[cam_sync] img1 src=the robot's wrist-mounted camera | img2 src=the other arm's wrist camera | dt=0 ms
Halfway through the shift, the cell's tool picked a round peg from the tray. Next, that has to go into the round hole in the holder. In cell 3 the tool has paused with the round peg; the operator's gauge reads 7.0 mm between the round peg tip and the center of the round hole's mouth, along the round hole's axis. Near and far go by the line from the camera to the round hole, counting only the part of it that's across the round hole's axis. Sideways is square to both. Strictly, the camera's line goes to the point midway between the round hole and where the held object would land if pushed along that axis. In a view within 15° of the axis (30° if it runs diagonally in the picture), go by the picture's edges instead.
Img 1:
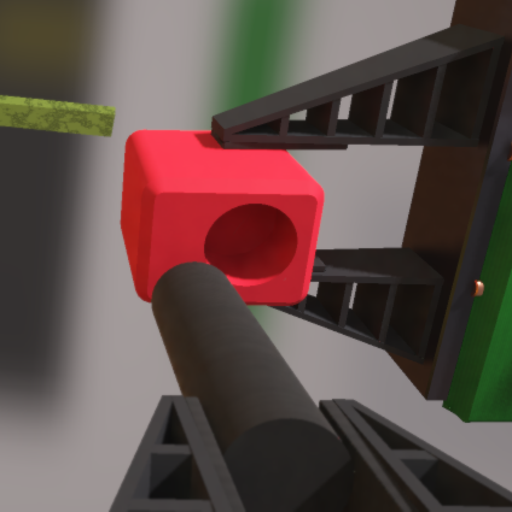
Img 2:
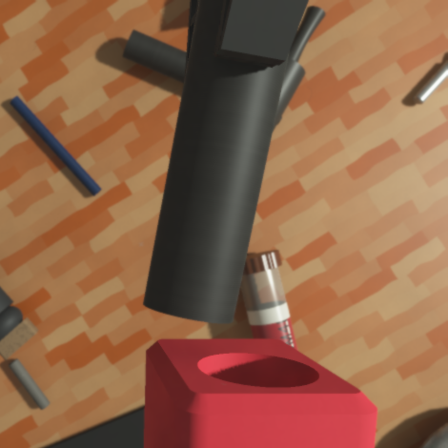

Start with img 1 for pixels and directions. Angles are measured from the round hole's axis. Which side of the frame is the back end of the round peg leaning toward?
Right
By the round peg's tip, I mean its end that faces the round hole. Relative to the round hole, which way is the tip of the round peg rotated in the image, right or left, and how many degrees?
Left, 3.9 degrees
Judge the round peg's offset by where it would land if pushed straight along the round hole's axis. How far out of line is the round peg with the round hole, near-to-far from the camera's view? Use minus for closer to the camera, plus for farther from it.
+2 mm
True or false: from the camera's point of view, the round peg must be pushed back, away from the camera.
False
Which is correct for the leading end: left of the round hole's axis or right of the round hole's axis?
Left
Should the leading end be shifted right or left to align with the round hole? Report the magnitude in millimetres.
Right, 15 mm
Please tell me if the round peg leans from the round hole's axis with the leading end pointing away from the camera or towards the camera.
Away
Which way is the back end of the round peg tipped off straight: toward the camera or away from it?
The back end is tipped toward the camera.
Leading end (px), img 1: (192, 301)
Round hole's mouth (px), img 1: (250, 245)
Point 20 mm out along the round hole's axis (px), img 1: (282, 299)
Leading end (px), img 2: (187, 312)
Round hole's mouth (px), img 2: (256, 368)
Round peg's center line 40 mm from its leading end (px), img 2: (230, 90)
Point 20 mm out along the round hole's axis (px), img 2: (262, 247)
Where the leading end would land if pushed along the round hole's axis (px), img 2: (185, 349)
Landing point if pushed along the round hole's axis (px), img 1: (185, 282)
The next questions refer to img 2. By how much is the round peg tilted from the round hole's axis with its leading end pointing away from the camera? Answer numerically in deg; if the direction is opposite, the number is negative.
-3.1
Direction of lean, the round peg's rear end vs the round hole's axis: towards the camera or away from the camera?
Away
